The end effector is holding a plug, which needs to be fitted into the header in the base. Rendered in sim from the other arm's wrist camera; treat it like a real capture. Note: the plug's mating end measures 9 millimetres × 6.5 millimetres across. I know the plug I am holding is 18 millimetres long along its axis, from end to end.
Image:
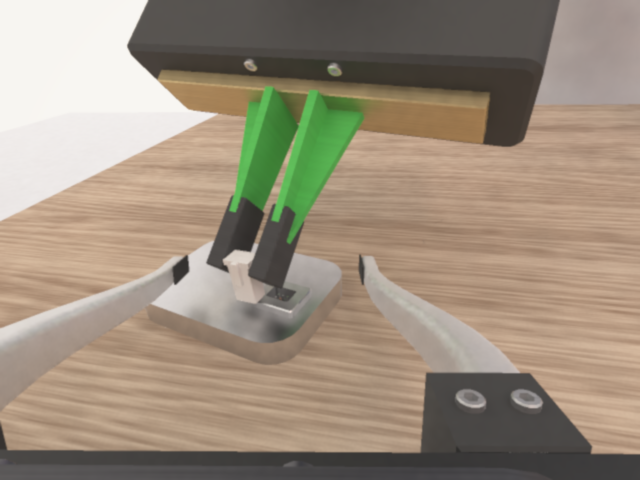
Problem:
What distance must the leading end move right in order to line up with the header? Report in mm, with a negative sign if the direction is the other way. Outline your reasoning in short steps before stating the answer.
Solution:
Leading end at [251, 297], header at [281, 293]
Gap along the axis ≈ 0.5 mm
Pushed straight in, it lands at [251, 298]
Its miss has a component of 30.5 px left
Scale that way ≈ 2.72 px/mm
Offset = 30.5 / 2.72 = 11.2 mm
Answer: 11.2

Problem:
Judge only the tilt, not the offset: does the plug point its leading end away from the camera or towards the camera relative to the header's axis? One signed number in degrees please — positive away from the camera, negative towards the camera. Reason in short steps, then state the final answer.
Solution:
If it were straight, the plug would be seen about 54° from end-on
It's seen about 55° from end-on
Its upper end leans 55 - 54 = 1° away from the camera, so its leading end points towards the camera
Answer: -1

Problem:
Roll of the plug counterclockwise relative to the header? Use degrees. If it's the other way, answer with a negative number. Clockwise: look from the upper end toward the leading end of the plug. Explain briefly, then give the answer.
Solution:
Across its leading end, its midline runs from [241, 295] to [261, 299]
Matched to the header, that would run from [241, 294] to [260, 299]
So it's rolled about 2° counterclockwise
Answer: 2

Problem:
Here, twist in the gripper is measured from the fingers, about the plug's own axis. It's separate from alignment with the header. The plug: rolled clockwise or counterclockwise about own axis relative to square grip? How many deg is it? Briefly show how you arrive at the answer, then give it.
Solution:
Across its leading end, its midline runs from [241, 295] to [261, 299]
Square in the fingers, that would run from [241, 295] to [261, 299]
So it's rolled about 0°
Answer: 0°
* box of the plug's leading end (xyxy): [236, 290, 265, 304]
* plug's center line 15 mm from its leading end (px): [242, 262]
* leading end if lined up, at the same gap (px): [281, 292]
